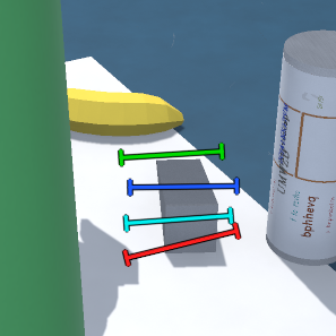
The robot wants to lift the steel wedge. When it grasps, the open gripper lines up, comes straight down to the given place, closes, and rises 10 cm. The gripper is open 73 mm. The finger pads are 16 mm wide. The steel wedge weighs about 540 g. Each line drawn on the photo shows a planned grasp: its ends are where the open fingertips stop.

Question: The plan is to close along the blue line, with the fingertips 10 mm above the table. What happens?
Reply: It's held firmly, and lifts cleanly.
